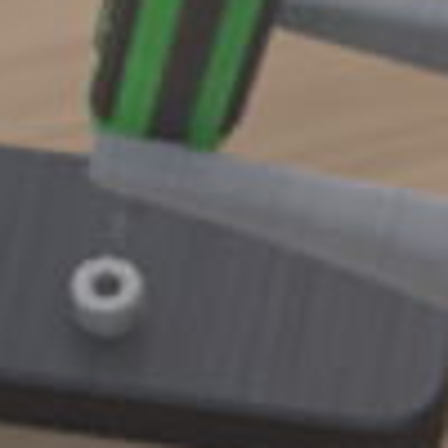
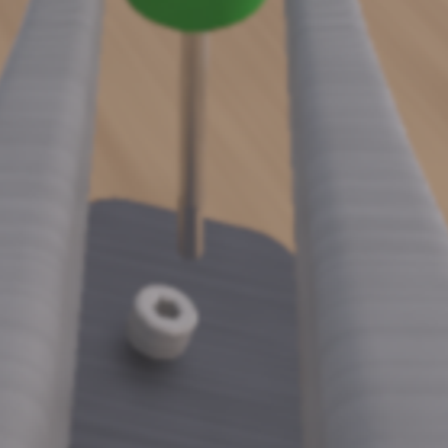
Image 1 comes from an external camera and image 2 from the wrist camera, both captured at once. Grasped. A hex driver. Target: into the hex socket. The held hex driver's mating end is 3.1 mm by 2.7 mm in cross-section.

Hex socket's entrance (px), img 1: [106, 283]
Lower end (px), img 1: [124, 233]
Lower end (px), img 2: [190, 253]
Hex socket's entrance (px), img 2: [167, 307]
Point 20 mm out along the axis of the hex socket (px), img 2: [218, 184]
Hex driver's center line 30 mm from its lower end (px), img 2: [193, 74]
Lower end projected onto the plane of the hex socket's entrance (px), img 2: [161, 320]
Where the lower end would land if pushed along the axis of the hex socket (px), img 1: [127, 292]

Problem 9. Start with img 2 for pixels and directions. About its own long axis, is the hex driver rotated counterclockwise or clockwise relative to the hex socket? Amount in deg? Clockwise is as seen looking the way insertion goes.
Hard to tell from this view: probably between 7° clockwise and 35° counterclockwise. I'd look again from closer, or from another side.

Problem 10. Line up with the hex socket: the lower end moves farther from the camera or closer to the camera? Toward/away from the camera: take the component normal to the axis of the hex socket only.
Farther

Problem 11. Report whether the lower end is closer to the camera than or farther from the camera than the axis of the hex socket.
Closer

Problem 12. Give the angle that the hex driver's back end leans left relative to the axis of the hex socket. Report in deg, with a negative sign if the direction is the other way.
14

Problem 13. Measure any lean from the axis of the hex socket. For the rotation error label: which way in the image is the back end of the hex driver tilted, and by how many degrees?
Left, 14°

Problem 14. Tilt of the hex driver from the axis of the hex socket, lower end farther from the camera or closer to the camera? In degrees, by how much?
Farther, 15°
